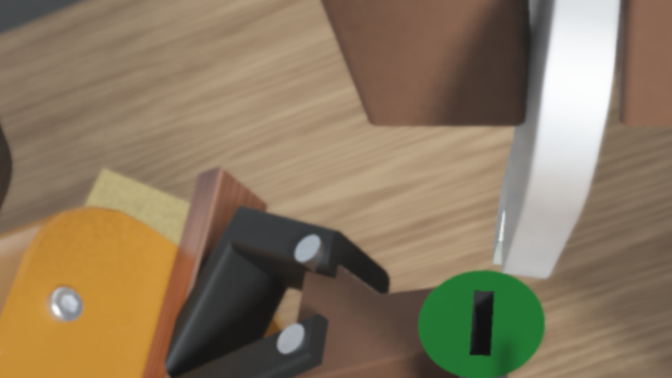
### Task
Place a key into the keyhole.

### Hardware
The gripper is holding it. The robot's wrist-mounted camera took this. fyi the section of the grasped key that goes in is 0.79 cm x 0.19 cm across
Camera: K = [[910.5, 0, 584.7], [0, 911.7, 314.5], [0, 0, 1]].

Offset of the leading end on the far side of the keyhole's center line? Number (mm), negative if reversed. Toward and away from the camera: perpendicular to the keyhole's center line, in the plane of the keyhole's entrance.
3.0
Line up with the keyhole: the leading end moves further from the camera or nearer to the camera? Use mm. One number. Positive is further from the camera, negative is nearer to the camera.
-3.0
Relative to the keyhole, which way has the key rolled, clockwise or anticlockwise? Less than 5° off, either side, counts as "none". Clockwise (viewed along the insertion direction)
none
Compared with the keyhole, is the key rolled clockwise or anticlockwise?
Clockwise
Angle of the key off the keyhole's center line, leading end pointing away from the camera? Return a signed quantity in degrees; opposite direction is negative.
17.9
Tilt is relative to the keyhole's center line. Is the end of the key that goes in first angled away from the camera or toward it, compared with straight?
away
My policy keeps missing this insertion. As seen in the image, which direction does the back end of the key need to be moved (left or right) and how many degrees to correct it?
Left, 4.9 degrees
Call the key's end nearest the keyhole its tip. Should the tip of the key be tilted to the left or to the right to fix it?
The tip should be tilted to the right.
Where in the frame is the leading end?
(504, 238)
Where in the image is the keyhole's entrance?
(482, 322)
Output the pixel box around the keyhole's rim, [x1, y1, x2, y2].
[469, 290, 494, 356]
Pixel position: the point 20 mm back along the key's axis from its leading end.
(525, 161)
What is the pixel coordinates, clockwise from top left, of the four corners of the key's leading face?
(495, 225), (514, 228), (512, 250), (493, 247)
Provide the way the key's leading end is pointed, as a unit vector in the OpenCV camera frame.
[-0.17, 0.23, 0.96]
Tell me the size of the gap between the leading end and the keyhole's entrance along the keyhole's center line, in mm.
11.6 mm
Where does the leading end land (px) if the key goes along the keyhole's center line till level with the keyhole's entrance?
(505, 298)
